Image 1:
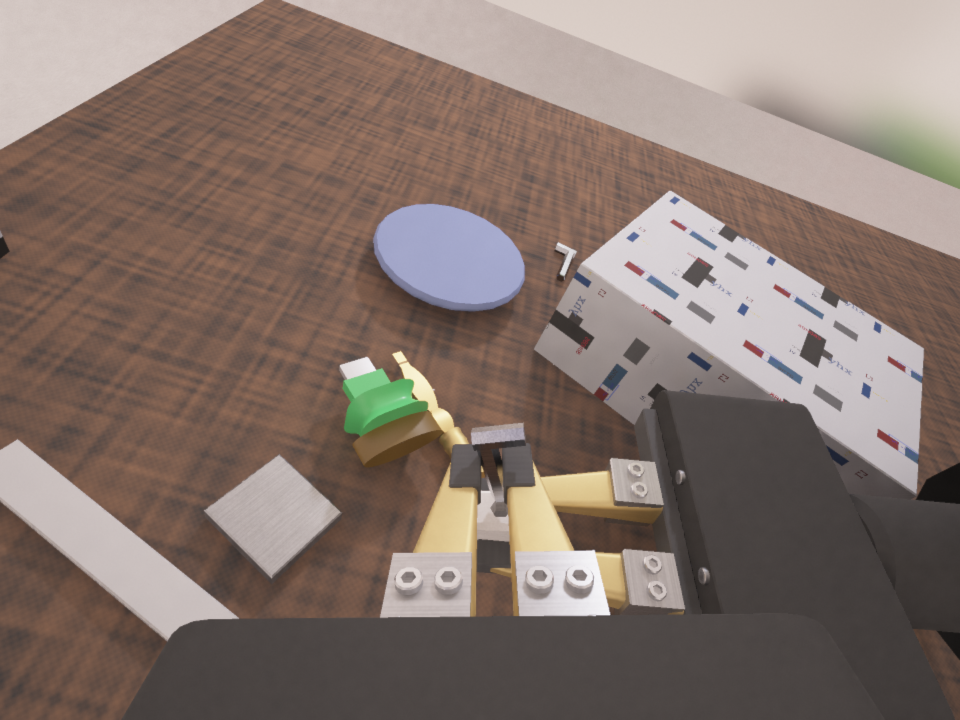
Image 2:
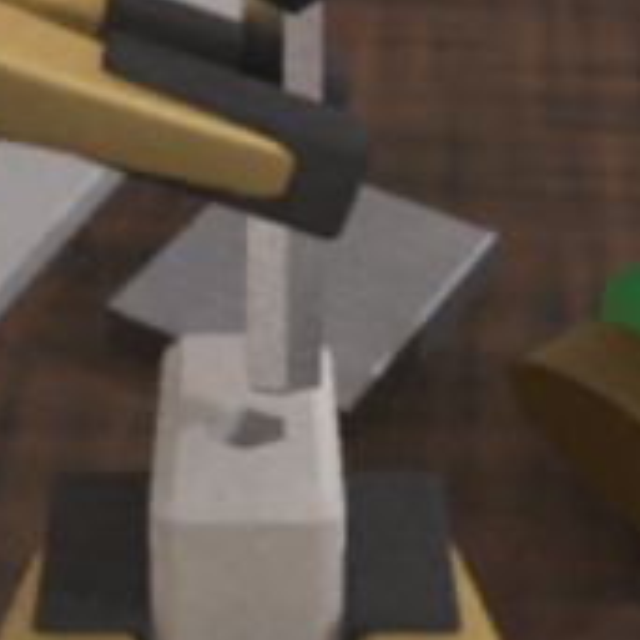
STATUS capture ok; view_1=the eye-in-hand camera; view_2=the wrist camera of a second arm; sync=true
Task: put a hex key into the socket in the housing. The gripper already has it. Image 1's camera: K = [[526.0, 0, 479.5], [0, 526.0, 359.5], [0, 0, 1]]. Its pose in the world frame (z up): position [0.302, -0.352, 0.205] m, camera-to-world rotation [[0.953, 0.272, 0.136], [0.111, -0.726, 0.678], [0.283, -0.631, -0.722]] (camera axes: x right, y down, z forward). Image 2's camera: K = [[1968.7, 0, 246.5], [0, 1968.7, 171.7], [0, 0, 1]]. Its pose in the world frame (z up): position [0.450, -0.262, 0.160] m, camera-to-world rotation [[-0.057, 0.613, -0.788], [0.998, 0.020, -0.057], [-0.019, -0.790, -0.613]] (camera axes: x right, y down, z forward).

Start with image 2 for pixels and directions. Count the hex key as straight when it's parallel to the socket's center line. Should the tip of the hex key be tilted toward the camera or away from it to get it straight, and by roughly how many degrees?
Away from the camera, 8°
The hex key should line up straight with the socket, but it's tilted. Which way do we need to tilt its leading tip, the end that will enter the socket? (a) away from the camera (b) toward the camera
a
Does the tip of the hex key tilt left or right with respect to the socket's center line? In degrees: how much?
Right, 1°
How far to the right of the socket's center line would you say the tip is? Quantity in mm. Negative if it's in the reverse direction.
3
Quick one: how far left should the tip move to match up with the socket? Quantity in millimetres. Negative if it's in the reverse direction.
3
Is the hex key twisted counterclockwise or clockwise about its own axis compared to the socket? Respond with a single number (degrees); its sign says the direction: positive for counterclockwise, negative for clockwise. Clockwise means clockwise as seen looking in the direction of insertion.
3
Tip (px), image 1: [501, 494]
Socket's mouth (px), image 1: [500, 508]
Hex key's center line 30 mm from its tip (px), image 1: [485, 442]
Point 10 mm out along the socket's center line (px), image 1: [500, 492]
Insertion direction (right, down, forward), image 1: [0.03, 0.68, 0.73]
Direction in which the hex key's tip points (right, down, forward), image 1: [0.17, 0.67, 0.72]
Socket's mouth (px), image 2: [245, 428]
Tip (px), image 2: [284, 384]
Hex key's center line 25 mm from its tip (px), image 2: [281, 51]
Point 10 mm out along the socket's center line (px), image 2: [245, 306]
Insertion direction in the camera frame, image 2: [0.00, 0.94, 0.34]
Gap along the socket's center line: 4 mm
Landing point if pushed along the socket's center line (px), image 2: [283, 428]
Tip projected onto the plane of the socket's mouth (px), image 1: [501, 500]
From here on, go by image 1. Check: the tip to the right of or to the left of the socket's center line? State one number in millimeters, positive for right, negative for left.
0
